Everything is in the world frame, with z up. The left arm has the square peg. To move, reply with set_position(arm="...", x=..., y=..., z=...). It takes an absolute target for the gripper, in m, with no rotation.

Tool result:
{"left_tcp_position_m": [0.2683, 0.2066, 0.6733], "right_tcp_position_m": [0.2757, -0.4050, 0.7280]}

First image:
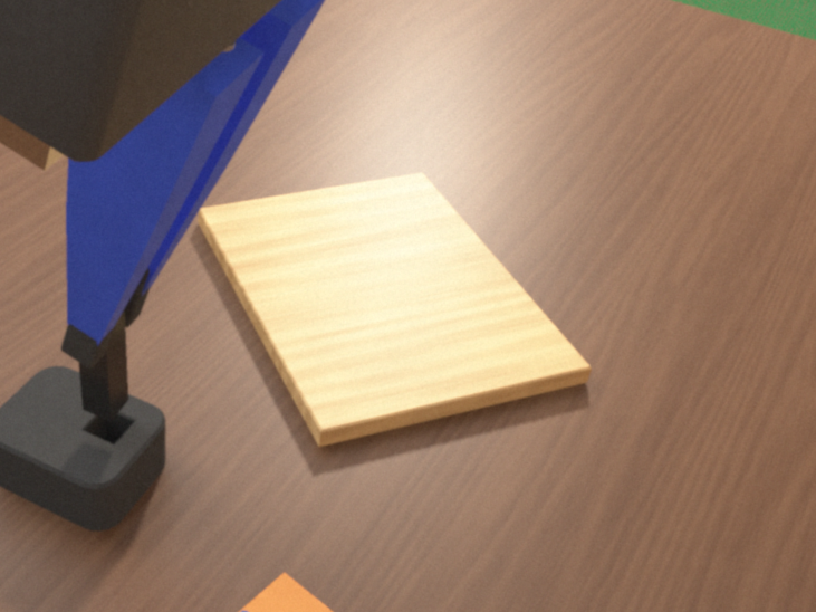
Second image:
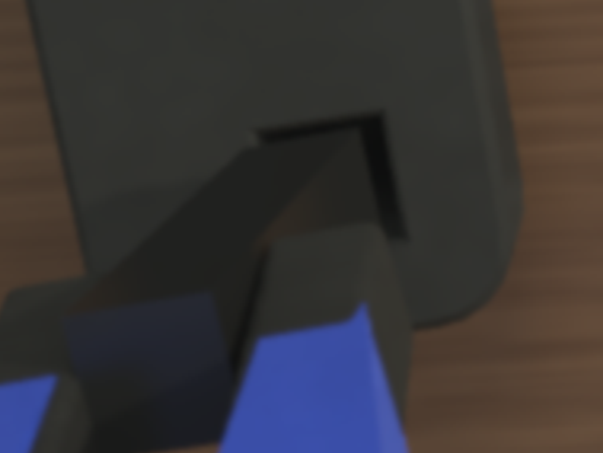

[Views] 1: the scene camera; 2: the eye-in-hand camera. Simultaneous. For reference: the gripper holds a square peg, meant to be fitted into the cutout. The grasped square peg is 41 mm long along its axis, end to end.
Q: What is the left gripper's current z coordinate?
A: 0.6733 m

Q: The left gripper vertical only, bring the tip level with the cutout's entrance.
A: set_position(arm="left", x=0.2683, y=0.2066, z=0.6661)
